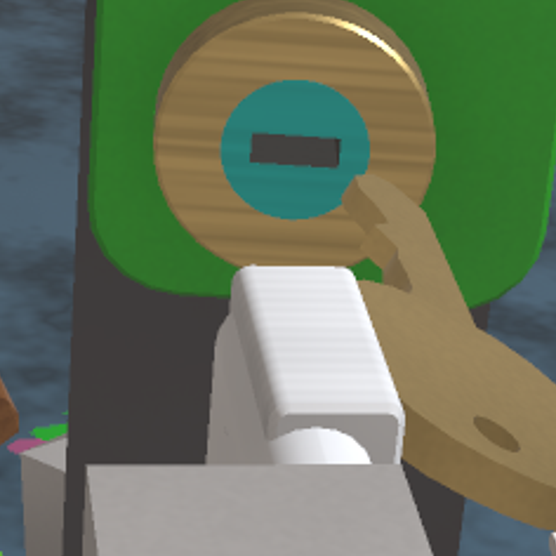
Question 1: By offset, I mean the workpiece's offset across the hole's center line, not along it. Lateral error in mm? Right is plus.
6.7 mm

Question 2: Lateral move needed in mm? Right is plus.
-6.7 mm

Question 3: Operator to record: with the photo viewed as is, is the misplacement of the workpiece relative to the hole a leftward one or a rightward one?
Rightward

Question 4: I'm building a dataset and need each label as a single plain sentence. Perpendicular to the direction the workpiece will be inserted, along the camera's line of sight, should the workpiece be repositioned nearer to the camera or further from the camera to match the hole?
It should be repositioned nearer to the camera.

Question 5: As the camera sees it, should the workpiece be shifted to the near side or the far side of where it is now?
the near side

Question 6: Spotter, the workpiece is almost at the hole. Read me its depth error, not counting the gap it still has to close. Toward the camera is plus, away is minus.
-1.1 mm

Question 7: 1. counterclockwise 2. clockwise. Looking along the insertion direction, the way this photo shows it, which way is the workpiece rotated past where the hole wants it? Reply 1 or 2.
2

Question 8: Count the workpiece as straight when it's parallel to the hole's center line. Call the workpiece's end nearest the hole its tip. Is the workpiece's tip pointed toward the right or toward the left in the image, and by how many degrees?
Toward the left, 6°

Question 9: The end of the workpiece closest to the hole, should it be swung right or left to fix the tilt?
It should be swung right.

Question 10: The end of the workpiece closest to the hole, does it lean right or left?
It leans left.

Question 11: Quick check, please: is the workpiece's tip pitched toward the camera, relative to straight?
Yes

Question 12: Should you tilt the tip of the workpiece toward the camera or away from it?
away

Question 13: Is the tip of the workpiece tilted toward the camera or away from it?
toward

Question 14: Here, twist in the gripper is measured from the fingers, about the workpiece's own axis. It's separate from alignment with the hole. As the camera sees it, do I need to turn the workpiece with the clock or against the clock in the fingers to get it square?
against

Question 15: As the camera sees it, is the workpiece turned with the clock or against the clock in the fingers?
with

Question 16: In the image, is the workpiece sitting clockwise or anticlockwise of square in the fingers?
clockwise
